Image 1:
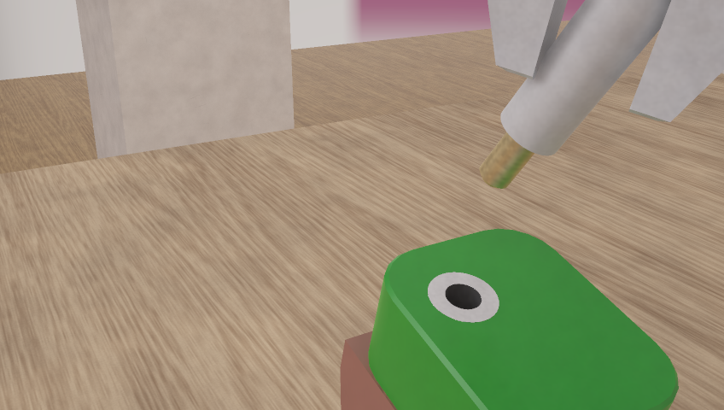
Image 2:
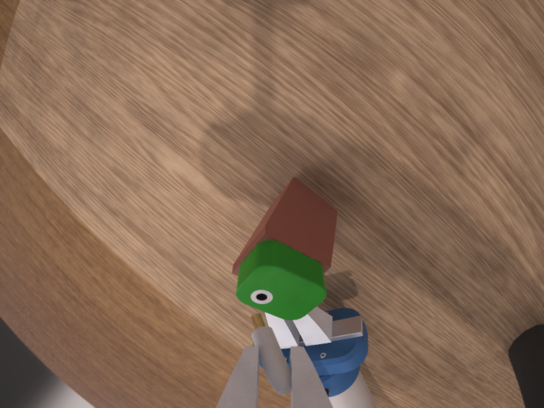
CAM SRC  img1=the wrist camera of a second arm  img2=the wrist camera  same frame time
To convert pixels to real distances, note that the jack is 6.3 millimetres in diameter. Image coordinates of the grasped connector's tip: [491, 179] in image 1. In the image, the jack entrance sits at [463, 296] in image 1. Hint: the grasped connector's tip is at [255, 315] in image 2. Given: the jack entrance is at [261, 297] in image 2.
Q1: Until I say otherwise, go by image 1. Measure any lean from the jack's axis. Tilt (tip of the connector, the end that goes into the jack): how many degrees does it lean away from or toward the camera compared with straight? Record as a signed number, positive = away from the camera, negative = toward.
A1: 3°
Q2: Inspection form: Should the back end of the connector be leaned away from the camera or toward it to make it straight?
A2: The back end should be leaned 3° away from the camera.
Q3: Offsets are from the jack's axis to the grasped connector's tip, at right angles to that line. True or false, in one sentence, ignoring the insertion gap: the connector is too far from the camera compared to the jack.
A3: True, it is too far from the camera.
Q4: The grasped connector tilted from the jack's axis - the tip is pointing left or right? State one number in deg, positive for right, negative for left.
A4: -19
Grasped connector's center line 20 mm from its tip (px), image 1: [564, 87]
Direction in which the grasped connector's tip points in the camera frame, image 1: [-0.42, 0.65, 0.63]
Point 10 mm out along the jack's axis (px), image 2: [261, 311]
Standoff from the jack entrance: 1.87 cm
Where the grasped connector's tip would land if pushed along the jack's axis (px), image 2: [257, 287]
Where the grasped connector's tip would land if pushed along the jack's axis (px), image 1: [466, 266]
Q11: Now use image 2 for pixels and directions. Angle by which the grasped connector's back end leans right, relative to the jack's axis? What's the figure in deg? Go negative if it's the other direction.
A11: +19
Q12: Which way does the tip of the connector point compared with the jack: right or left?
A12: Left
